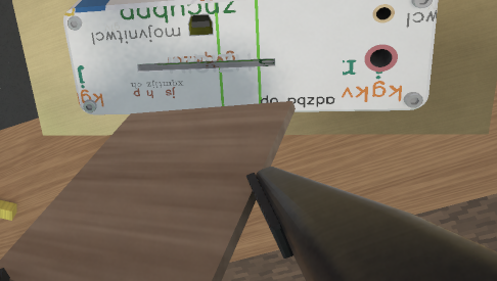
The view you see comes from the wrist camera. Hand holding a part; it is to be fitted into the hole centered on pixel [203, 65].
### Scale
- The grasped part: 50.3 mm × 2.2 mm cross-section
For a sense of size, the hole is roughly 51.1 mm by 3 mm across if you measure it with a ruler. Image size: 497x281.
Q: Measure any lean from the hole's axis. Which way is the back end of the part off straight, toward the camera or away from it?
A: Away from the camera, by 9°.
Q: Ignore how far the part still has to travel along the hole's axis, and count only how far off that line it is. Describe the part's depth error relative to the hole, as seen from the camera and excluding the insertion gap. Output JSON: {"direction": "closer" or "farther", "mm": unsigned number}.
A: {"direction": "closer", "mm": 8.5}
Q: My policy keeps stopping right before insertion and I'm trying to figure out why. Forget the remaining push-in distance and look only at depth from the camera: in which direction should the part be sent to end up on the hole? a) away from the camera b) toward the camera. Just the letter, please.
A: a
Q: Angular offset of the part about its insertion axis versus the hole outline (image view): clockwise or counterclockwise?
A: counterclockwise
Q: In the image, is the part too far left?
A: No
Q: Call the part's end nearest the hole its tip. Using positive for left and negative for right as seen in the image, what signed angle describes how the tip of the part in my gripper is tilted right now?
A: -20°
